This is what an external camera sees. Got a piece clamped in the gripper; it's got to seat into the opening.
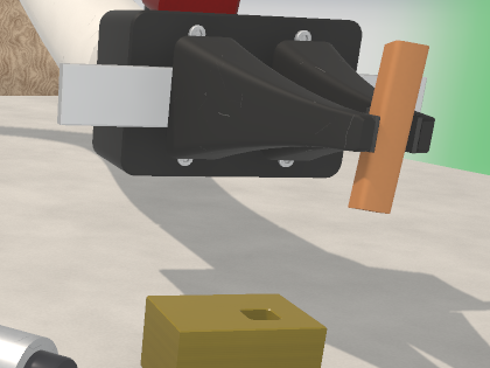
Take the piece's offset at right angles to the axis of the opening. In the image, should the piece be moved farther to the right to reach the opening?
No
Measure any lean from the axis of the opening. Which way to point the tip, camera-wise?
Away from the camera.
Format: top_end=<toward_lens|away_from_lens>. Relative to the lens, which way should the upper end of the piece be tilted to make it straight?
top_end=toward_lens
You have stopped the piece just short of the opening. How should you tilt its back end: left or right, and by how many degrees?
Left, 4°
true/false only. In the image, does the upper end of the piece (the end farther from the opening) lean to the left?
false
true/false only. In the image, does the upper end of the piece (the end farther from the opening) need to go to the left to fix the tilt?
true
